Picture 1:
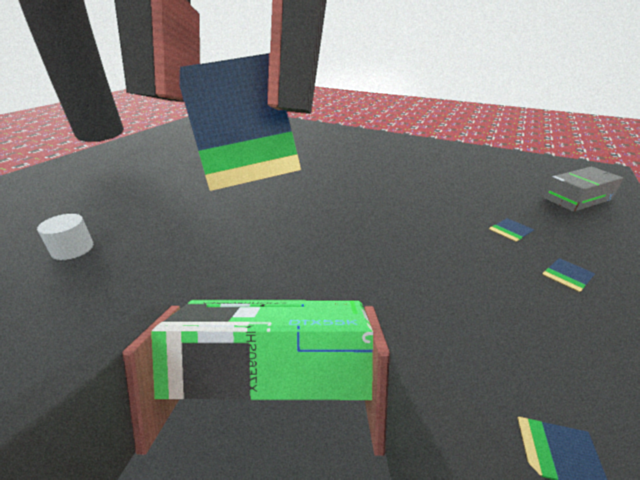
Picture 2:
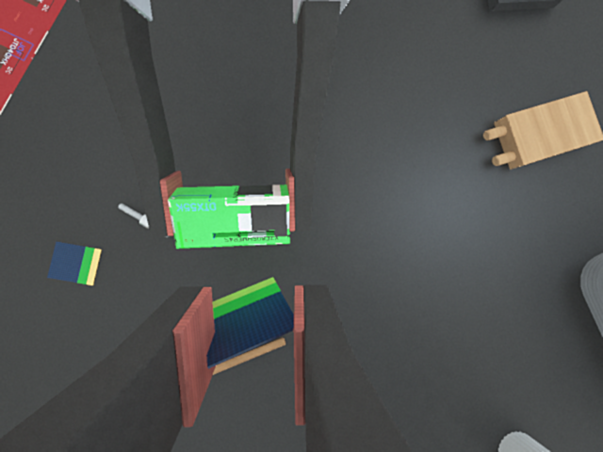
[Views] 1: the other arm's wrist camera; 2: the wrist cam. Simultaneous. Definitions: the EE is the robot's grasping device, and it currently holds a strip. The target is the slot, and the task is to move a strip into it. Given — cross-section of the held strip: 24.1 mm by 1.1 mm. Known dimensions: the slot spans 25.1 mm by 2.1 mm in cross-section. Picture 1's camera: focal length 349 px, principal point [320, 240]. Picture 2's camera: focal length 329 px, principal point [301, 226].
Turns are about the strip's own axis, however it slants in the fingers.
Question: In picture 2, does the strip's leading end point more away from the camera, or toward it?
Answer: away
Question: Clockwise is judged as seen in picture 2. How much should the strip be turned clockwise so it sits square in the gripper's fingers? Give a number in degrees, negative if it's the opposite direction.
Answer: +15
